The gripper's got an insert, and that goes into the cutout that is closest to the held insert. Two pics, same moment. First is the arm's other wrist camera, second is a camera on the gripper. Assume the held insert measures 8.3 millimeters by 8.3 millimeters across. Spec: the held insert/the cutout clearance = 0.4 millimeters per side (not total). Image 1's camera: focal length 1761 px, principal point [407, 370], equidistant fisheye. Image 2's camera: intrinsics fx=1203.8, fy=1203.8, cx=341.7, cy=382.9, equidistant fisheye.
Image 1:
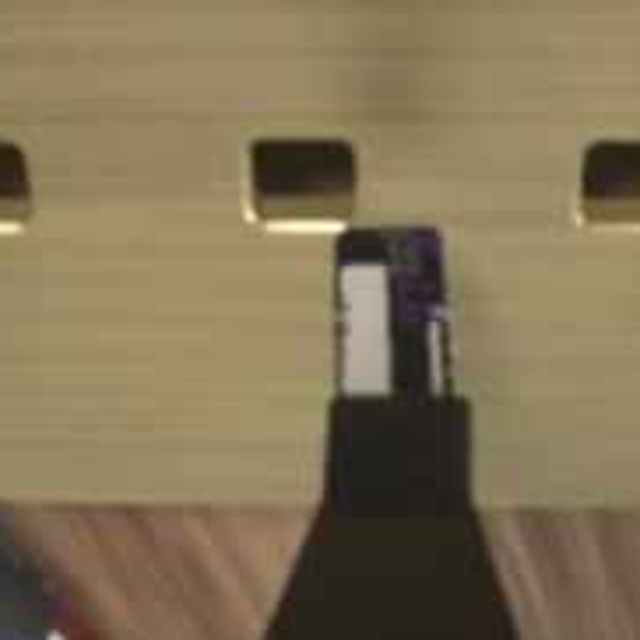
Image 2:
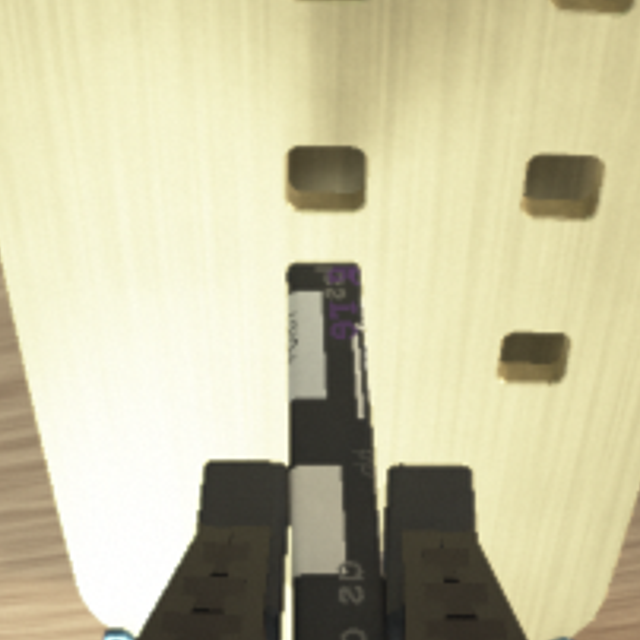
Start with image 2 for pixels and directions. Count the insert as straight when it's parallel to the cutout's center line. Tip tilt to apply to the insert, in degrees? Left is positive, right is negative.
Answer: -3°
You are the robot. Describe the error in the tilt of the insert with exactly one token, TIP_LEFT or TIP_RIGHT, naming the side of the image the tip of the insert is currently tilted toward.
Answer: TIP_LEFT
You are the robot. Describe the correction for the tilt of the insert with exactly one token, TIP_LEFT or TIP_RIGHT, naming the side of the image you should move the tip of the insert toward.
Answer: TIP_RIGHT
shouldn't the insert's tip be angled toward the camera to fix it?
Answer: no
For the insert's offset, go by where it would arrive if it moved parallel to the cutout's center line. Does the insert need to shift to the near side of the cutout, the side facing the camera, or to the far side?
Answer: near
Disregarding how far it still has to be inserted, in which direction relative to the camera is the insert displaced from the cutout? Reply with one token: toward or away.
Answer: away
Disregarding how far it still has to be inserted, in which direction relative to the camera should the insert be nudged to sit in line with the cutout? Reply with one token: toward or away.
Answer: toward
